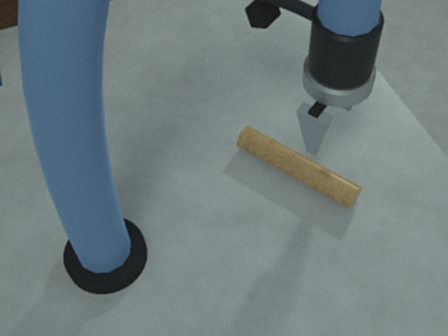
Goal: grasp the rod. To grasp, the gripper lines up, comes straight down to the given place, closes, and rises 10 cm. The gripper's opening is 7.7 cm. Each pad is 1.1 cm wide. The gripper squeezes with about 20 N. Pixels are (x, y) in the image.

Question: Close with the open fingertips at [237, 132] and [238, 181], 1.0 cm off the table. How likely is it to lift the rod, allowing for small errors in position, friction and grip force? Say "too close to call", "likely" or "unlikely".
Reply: unlikely
